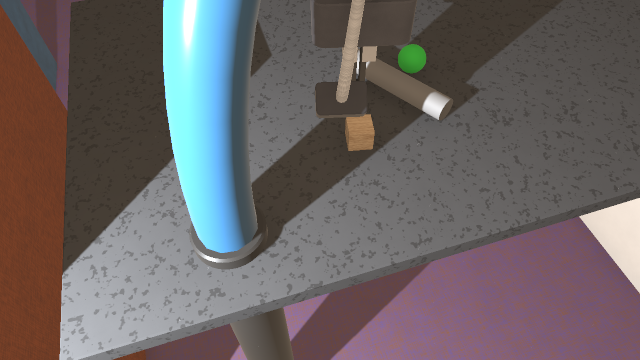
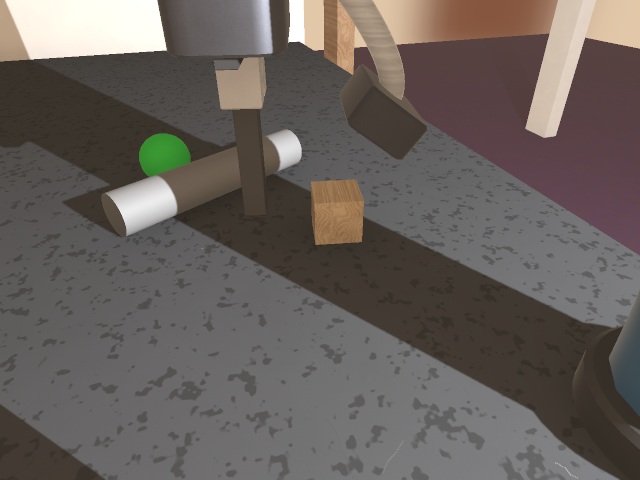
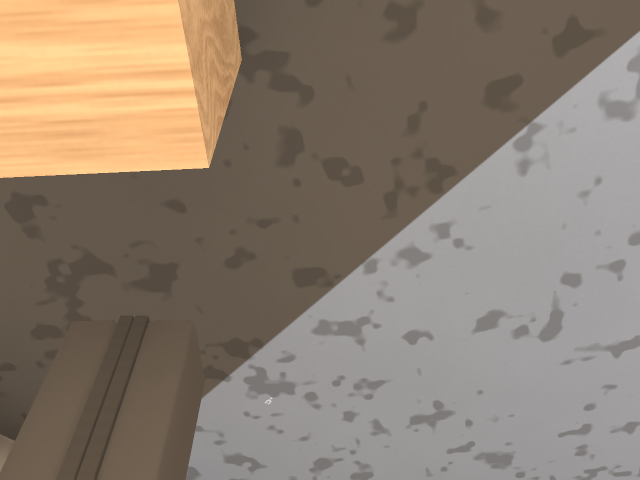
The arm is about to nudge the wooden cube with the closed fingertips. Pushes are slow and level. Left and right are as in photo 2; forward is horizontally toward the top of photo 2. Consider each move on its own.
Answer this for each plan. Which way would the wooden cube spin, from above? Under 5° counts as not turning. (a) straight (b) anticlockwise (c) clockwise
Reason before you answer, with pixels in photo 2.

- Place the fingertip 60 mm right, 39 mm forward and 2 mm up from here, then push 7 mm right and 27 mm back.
Center of mass: (336, 211)
Path: (338, 182) to (348, 198)
Looking along the push, its line passes 11 mm left of the center of mass.
Pushing on the left turns it clockwise.
Answer: c

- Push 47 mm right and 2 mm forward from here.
Center of mass: (336, 211)
Path: (256, 210) to (321, 208)
The line of the push goes through the center of mass.
That leaves almost no lever to turn it.
Answer: a

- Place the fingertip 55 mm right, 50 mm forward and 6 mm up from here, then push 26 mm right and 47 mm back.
Center of mass: (336, 211)
Path: (330, 173) to (368, 200)
Looking along the push, its line passes 20 mm left of the center of mass.
Pushing on the left turns it clockwise.
Answer: c

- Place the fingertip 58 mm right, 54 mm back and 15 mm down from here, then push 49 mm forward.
Center of mass: (336, 211)
Path: (339, 272) to (336, 231)
The line of the push goes through the center of mass.
That leaves almost no lever to turn it.
Answer: a

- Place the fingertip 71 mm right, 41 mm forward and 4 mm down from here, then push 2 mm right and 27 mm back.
Center of mass: (336, 211)
Path: (350, 188) to (356, 204)
Looking along the push, its line passes 17 mm left of the center of mass.
Pushing on the left turns it clockwise.
Answer: c
